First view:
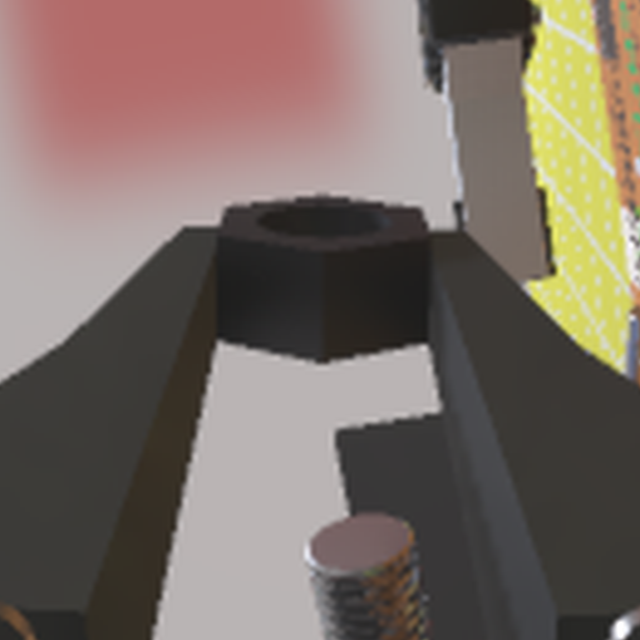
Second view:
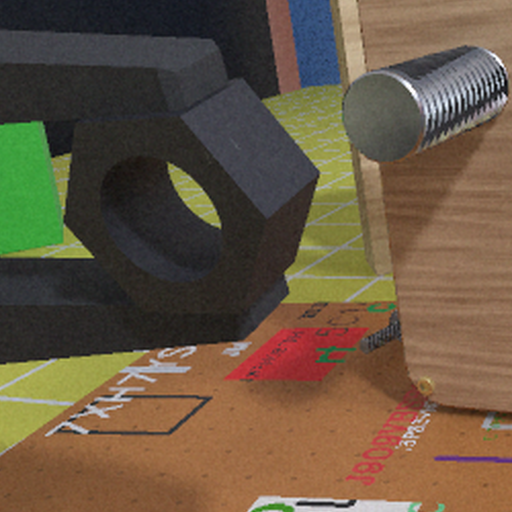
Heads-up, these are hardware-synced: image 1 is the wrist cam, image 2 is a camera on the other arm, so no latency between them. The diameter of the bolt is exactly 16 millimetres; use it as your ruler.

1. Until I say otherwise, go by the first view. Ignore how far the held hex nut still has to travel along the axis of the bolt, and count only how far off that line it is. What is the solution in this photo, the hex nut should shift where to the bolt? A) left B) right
A
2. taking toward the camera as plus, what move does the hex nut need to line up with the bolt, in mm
-4 mm
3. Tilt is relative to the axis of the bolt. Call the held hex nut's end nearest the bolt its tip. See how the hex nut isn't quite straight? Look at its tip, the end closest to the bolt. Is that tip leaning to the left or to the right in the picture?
Left
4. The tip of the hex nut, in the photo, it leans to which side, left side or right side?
left
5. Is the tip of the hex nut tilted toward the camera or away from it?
toward
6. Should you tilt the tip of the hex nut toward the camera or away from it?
away
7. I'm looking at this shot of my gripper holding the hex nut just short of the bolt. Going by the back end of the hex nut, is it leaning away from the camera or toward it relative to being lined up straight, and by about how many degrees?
Away from the camera, 3°
